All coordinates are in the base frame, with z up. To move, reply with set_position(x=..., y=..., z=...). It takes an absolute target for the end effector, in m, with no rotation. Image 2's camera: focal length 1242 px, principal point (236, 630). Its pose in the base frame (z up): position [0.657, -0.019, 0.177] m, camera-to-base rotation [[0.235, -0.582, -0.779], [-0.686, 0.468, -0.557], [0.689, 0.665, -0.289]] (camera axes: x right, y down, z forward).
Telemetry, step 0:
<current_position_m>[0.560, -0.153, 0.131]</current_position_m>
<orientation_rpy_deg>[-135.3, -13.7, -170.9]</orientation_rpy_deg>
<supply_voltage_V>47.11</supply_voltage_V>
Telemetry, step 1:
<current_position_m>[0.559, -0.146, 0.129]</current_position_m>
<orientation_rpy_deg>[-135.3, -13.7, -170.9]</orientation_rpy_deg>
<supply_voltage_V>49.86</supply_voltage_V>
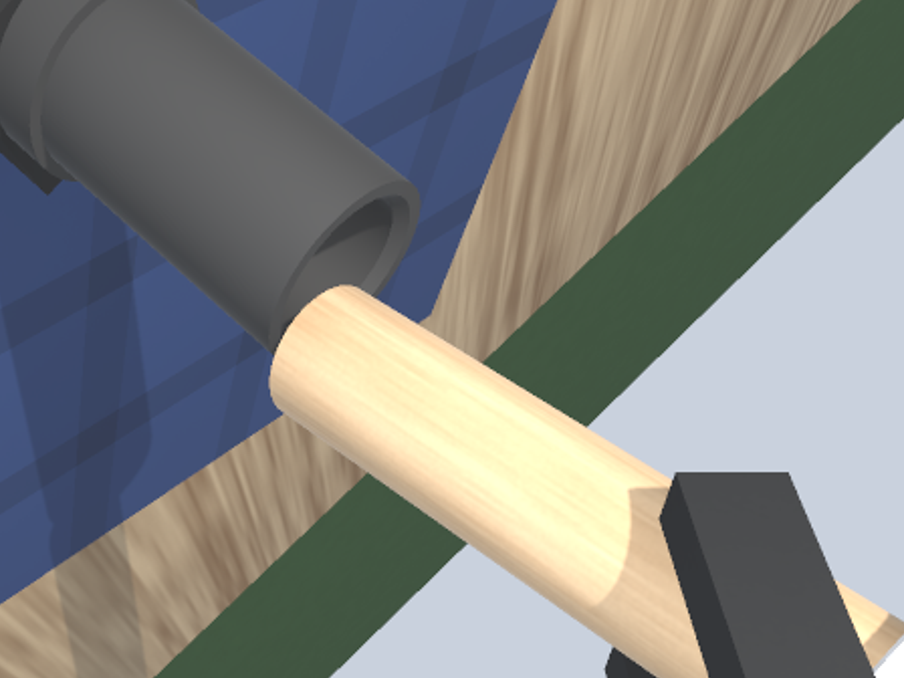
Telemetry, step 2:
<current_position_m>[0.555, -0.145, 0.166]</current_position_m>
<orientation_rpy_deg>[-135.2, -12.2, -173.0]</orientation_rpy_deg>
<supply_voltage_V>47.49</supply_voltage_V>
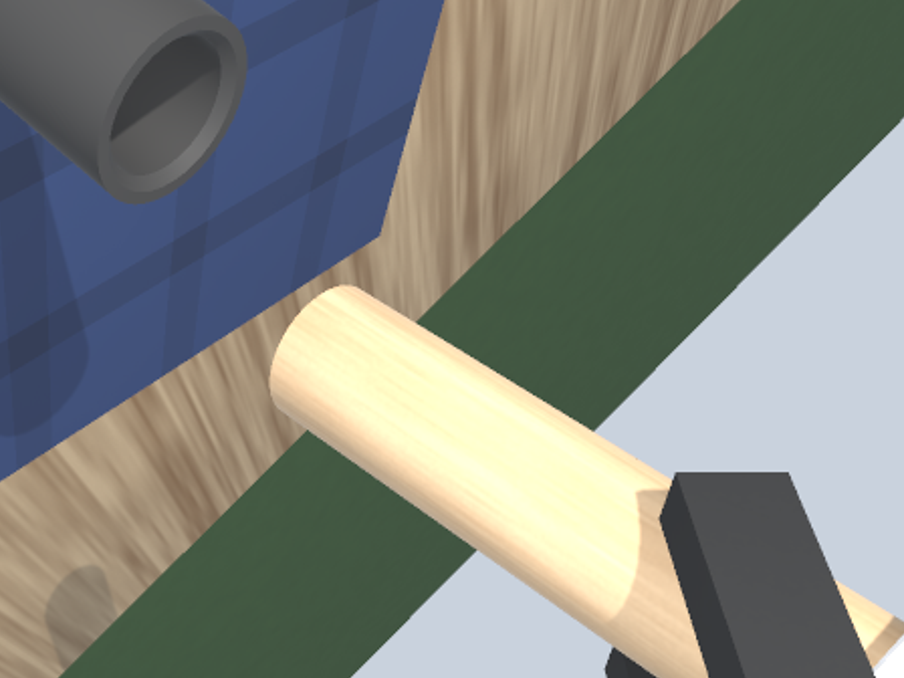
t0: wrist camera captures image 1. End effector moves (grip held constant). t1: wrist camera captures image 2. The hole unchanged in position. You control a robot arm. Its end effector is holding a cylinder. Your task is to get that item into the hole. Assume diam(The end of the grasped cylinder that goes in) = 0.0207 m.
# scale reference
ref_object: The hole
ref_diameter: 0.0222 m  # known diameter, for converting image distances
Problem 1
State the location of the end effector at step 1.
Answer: [0.559, -0.146, 0.129]
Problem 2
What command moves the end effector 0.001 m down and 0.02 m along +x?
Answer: set_position(x=0.575, y=-0.145, z=0.165)
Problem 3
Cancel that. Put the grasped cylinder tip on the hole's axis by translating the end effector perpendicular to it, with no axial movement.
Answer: set_position(x=0.568, y=-0.149, z=0.166)
